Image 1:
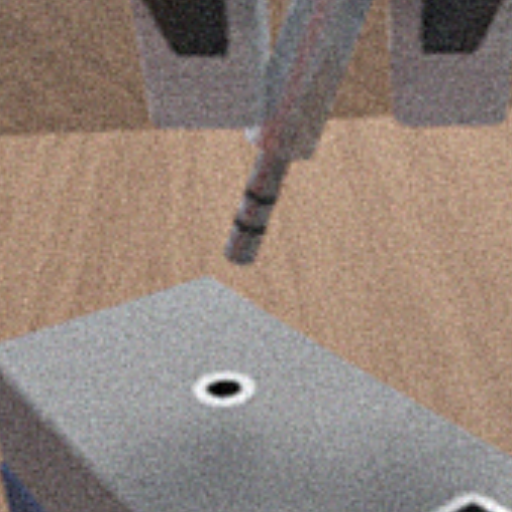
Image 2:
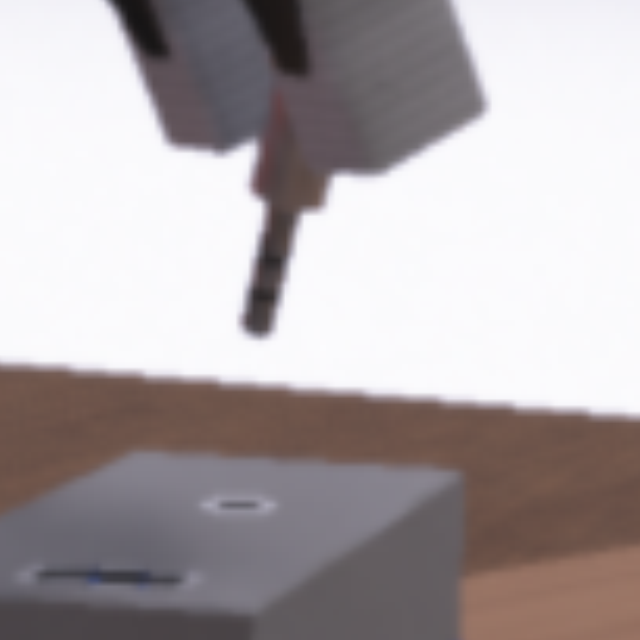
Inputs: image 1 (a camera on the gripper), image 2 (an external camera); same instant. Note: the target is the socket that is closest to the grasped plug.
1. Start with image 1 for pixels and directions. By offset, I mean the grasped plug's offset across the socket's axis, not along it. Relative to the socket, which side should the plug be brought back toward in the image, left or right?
Left

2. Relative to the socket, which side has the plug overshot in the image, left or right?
Right

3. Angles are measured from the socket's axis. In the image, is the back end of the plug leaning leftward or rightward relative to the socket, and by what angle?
Rightward, 21°
